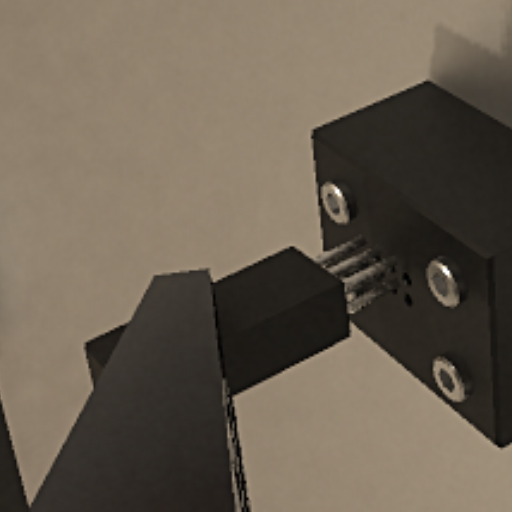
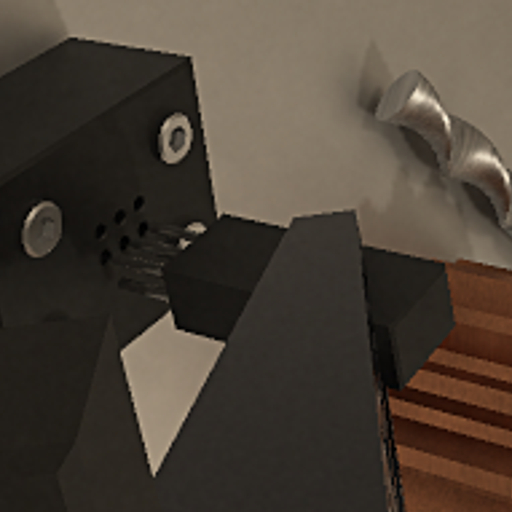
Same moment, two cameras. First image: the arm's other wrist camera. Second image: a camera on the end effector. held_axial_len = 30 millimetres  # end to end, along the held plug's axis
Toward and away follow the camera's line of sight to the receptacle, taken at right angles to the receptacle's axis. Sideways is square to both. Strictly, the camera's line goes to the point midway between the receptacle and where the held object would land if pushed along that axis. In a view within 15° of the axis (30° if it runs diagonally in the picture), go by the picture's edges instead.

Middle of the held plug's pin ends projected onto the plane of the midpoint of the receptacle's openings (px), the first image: [388, 257]
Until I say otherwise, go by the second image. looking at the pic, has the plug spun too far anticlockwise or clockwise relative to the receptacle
anticlockwise
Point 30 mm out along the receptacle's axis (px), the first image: [122, 411]
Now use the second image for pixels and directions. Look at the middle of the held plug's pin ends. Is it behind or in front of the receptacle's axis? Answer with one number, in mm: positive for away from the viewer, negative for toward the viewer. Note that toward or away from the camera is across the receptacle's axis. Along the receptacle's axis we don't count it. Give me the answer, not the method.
2
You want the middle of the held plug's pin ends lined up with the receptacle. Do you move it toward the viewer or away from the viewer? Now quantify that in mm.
2 mm toward
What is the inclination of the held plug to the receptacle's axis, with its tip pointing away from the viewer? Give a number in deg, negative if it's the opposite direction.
0
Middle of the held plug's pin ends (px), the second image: [137, 254]
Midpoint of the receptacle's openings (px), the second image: [122, 230]
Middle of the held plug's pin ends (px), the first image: [380, 261]
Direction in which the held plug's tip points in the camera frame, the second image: [-0.85, -0.08, 0.53]
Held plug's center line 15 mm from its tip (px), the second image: [274, 288]
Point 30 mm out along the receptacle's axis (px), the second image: [412, 300]
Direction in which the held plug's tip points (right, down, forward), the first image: [0.84, -0.31, 0.44]
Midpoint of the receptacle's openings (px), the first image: [391, 277]
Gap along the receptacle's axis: 1 mm
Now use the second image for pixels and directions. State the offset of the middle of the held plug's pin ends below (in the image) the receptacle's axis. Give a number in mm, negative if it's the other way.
2
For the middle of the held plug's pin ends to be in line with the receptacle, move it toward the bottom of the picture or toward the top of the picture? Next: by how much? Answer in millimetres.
2 mm up
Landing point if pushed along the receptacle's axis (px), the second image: [128, 252]
